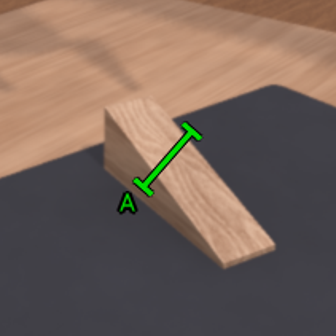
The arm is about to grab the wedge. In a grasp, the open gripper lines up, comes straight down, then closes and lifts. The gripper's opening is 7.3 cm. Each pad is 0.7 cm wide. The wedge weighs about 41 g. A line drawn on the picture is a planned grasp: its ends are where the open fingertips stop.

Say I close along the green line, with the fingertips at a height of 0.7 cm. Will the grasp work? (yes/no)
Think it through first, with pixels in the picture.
Open fingertips: (143, 186) and (191, 131)
Way in: a finger hits the wedge at (140, 153).
Answer: no
